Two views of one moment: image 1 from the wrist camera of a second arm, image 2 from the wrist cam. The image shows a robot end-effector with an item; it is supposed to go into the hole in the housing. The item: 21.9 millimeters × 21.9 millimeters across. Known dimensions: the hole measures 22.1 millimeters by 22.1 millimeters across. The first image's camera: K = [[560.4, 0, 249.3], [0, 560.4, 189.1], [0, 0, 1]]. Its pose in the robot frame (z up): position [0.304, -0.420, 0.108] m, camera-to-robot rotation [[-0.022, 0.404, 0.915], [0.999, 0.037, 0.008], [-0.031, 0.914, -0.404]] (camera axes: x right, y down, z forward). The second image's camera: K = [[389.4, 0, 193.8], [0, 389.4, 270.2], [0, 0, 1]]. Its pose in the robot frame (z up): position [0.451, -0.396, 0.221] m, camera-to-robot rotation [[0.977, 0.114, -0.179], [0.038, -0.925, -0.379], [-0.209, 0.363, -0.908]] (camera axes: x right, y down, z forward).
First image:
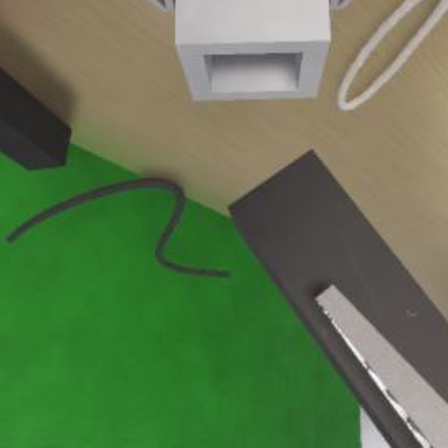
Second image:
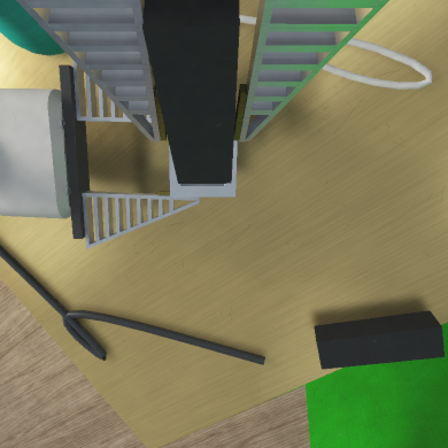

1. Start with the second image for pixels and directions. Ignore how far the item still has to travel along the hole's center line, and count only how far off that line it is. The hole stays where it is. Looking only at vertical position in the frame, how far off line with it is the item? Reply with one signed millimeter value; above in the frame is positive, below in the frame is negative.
+3.3 mm
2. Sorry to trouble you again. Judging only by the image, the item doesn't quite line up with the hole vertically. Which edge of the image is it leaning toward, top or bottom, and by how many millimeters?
Top, 3.3 mm
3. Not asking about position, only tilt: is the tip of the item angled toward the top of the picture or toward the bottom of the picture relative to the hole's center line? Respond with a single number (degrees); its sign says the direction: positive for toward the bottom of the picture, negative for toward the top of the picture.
34
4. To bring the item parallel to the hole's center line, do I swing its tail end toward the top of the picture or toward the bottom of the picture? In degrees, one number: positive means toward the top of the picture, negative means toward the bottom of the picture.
-34
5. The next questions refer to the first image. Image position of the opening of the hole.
[253, 74]
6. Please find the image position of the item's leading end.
[270, 191]
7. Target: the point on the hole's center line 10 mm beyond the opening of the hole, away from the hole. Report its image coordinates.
[254, 113]
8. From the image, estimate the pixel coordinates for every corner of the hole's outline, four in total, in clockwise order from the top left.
[203, 54], [303, 52], [297, 90], [211, 92]
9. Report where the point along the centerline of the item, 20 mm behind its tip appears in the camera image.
[323, 261]
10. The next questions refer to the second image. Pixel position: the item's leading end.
[205, 159]
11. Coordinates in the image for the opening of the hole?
[203, 163]
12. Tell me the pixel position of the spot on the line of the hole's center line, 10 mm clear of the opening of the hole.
[203, 164]
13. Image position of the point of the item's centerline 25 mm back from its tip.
[202, 122]
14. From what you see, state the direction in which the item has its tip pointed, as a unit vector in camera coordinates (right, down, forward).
[0.07, 0.26, 0.96]
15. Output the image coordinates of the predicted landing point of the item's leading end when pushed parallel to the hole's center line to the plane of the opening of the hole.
[203, 156]
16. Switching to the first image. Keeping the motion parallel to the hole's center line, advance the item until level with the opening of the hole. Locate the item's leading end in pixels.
[267, 74]
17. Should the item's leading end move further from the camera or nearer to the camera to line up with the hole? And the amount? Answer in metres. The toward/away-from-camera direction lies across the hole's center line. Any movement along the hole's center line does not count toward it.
0.0003 m nearer
